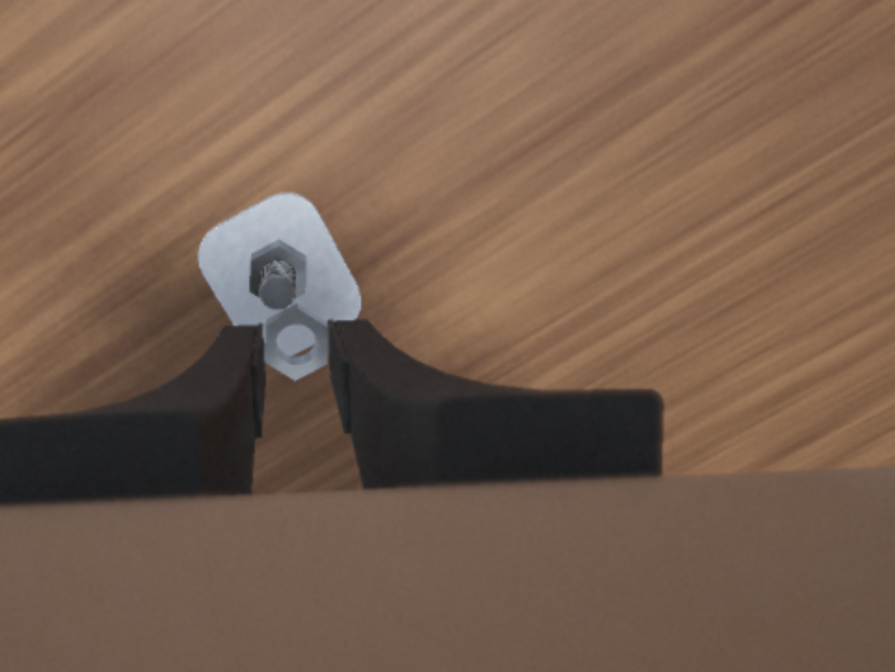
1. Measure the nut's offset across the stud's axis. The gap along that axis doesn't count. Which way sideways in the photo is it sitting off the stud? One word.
right

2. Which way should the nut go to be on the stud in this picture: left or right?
left

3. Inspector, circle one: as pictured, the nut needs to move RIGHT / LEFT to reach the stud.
Left

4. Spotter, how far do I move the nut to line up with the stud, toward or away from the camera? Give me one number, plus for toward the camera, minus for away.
+8.6 mm

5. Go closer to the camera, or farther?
Closer.

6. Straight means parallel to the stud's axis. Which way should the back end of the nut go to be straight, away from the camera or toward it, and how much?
Away from the camera, 9 degrees.

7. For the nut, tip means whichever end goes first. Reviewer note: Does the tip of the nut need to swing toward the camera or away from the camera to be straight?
The tip needs to swing 9° toward the camera.
